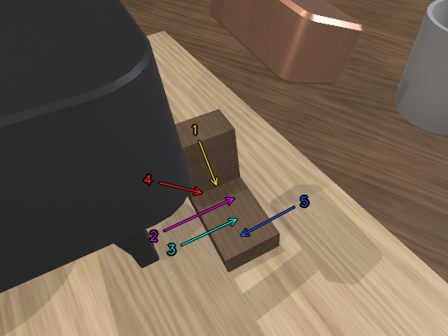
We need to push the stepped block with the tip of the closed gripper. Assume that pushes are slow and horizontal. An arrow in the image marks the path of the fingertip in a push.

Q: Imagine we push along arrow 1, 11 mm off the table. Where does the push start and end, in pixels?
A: From (199, 141) to (216, 184)

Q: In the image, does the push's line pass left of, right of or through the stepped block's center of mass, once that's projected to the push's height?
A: Through it

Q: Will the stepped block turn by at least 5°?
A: No
